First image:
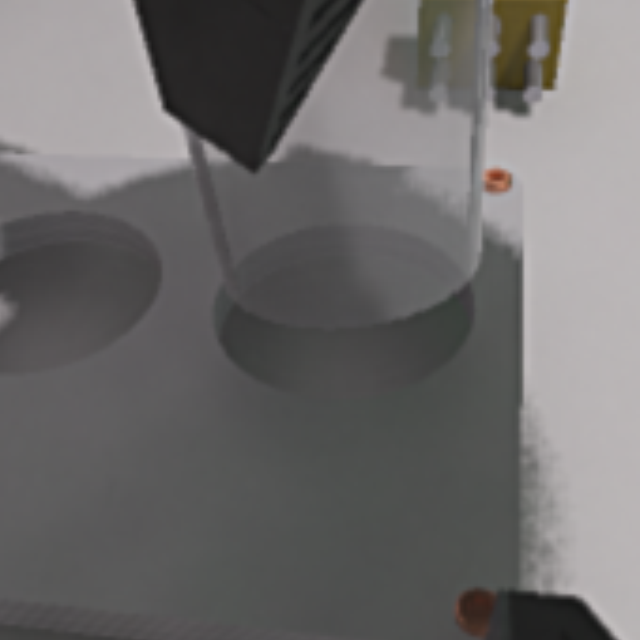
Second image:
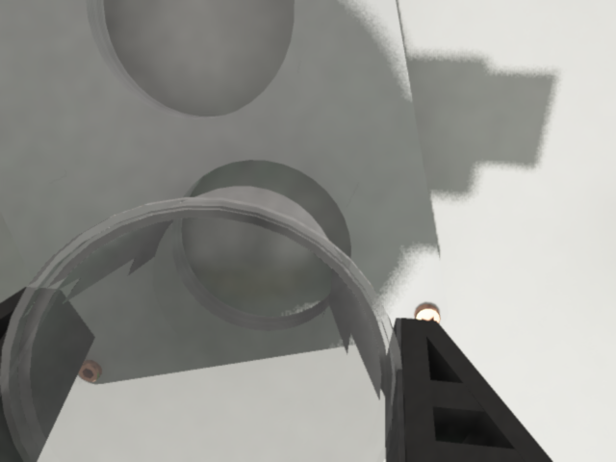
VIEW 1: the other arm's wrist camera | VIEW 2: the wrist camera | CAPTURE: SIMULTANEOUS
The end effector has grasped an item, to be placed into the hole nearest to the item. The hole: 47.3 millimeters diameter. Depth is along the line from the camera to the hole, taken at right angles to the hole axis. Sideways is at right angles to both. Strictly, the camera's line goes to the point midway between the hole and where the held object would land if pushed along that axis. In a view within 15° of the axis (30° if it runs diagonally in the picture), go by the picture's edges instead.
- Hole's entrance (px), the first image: (342, 303)
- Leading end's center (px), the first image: (349, 257)
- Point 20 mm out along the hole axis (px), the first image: (338, 211)
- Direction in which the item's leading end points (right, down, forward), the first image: [0.13, 0.78, 0.61]
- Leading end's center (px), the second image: (243, 278)
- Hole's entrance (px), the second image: (259, 250)
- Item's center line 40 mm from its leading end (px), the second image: (217, 360)
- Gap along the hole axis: 12.0 mm
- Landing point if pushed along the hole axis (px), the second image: (254, 258)
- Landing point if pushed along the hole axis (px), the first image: (351, 311)
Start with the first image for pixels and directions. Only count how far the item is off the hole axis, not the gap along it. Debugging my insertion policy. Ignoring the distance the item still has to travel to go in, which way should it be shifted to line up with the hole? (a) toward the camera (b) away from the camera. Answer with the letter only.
b
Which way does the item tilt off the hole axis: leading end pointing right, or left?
Right
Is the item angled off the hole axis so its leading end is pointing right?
Yes
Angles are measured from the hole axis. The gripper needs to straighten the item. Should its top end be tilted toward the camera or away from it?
toward
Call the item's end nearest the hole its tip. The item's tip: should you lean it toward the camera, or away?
away
